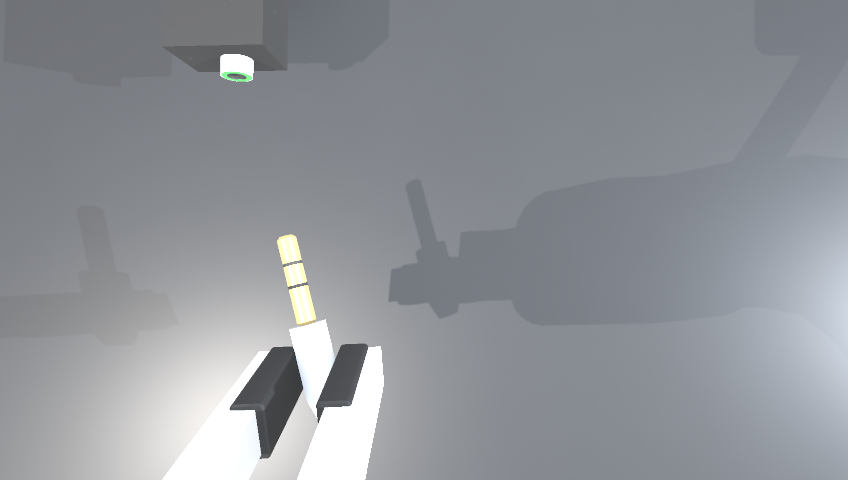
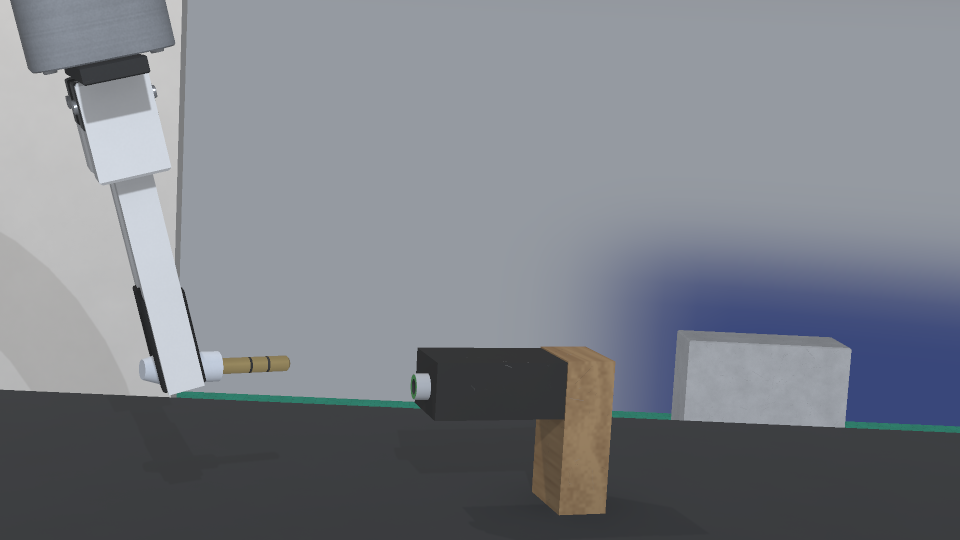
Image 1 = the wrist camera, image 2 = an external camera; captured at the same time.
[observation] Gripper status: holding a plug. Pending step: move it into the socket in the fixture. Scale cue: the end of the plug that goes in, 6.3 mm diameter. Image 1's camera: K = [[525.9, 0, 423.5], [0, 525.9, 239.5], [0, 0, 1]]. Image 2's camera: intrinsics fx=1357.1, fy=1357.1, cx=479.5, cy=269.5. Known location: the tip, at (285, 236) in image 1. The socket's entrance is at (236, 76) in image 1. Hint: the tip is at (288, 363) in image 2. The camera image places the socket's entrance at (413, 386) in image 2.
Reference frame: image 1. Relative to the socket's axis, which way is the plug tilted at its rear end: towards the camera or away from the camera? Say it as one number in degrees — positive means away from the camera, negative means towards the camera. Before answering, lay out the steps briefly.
If it were straight, the plug would be seen about 88° from end-on
It's seen about 82° from end-on
Its rear end leans 88 - 82 = 6° towards the camera, so its tip points away from the camera
Answer: -6
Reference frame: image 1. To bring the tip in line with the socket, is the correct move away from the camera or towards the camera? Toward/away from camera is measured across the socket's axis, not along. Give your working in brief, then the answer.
Image 1: tip at (285, 236), socket at (236, 76)
Image 2: tip at (288, 363), socket at (413, 386)
Let g be the gap along the axis, d the offset away from image 1's camera, and s the offset to the right in image 1
s ≈ 17.3 mm
In image 1 it looks 49.0 mm out along the axis: 0.95 g + 0.31 d - 0.01 s = 49.0
In image 2 it looks -9.9 mm across the axis (down is positive): 0.83 d + 0.56 s = -9.9
Solving: g = 59.5 mm, d = -23.6 mm
Answer: away
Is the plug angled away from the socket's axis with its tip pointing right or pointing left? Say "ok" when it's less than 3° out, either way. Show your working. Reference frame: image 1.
Tip at (285, 236)
50 mm back along its center line: (322, 384)
If it were straight, that would be at (283, 388)
The difference has a component of 37.5 px right
At about 3.13 px/mm, that's 37.5 / 3.13 = 12.0 mm
Its rear end leans asin(12.0 / 50) = 14° that way, so its tip points left
Answer: left
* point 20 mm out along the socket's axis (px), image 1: (235, 130)
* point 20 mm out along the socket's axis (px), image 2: (368, 387)
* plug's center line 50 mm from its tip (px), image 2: (168, 368)
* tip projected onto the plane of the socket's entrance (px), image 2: (429, 362)
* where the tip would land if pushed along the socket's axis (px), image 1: (288, 59)
